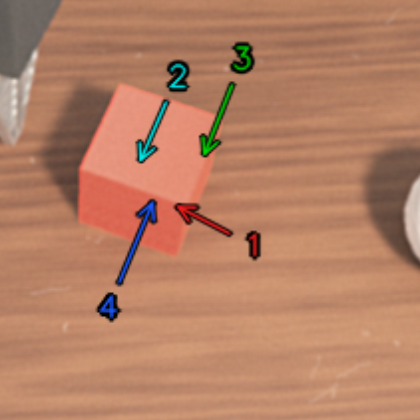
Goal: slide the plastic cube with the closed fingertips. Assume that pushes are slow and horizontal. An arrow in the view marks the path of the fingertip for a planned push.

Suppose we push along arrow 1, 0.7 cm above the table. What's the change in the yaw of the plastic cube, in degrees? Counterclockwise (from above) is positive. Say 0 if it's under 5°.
0
